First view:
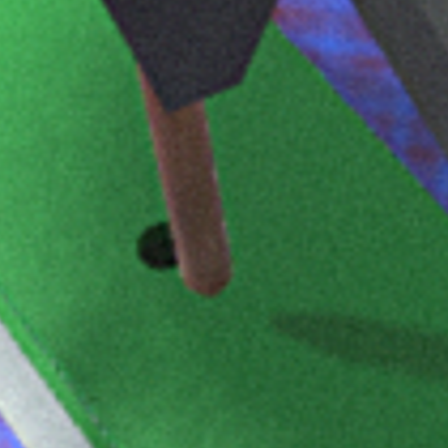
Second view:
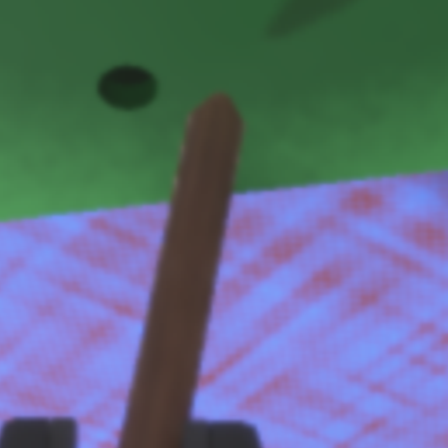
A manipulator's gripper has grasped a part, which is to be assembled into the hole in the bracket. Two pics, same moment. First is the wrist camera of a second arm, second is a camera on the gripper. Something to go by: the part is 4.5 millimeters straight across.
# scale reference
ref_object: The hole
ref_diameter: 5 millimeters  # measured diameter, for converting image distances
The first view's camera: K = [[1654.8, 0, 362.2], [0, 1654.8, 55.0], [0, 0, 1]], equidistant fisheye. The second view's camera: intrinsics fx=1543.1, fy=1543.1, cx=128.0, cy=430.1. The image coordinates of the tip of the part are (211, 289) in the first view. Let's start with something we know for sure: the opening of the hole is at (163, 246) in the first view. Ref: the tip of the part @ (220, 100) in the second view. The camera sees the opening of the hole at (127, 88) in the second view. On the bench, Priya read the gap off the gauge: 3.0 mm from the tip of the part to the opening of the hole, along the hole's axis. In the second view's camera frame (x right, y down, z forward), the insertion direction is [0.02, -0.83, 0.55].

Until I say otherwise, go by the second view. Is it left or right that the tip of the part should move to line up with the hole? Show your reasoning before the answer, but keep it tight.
Leading end at (220, 100), hole at (127, 88)
Gap along the axis ≈ 3.0 mm
Pushed straight in, it lands at (220, 73)
Its miss has a component of 92.3 px right
Scale that way ≈ 12.64 px/mm
Offset = 92.3 / 12.64 = 7.3 mm
Answer: left

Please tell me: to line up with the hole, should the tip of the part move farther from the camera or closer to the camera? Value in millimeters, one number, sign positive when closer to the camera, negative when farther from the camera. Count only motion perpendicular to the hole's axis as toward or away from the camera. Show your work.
The second view: leading end at (220, 100), hole at (127, 88)
The first view: leading end at (211, 289), hole at (163, 246)
Let g be the gap along the axis, d the offset away from the second view's camera, and s the offset to the right in the second view
s ≈ 7.3 mm
In the second view it looks 0.8 mm out along the axis: 0.7 g + 0.72 d - 0.03 s = 0.8
In the first view it looks 3.5 mm across the axis (right is positive): -0.96 d + 0.29 s = 3.5
Solving: g = 2.9 mm, d = -1.4 mm
Answer: -1.4

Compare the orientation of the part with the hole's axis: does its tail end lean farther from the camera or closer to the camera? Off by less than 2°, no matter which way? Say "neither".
neither

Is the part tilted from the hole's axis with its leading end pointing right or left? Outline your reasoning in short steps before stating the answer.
Leading end at (220, 100)
30 mm back along its center line: (158, 414)
If it were straight, that would be at (228, 422)
The difference has a component of 70.3 px left
At about 14.96 px/mm, that's 70.3 / 14.96 = 4.7 mm
Its tail end leans asin(4.7 / 30) = 9° that way, so its leading end points right
Answer: right

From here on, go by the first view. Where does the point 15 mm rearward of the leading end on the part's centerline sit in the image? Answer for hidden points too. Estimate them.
(190, 184)

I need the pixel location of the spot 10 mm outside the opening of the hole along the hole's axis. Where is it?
(153, 192)

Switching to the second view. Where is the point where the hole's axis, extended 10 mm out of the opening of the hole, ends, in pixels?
(125, 181)

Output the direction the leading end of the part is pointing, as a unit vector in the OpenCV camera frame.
[0.17, -0.82, 0.55]

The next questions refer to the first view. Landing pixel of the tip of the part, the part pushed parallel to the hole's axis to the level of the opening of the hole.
(213, 303)

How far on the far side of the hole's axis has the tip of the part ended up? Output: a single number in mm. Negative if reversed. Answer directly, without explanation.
-6.5

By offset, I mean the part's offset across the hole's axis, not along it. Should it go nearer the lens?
No
